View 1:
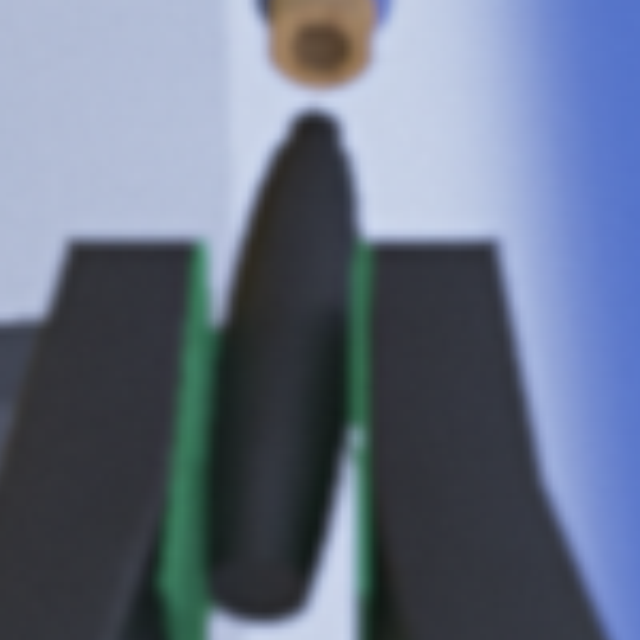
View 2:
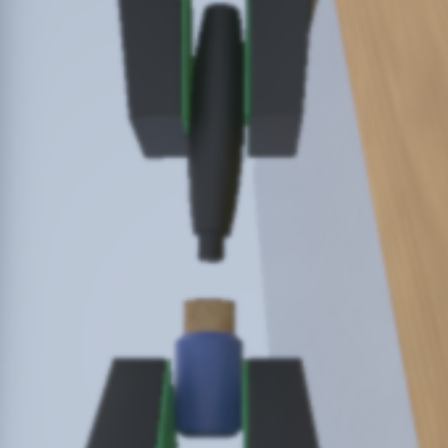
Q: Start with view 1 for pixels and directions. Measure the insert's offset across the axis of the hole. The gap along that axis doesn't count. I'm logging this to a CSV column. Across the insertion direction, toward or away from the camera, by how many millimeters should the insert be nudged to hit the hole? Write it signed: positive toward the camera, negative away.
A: 2.0
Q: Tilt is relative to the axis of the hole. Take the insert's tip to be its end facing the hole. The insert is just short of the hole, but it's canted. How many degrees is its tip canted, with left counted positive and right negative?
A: -2.4°
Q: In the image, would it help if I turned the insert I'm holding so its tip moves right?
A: No
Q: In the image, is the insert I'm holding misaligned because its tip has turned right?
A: Yes
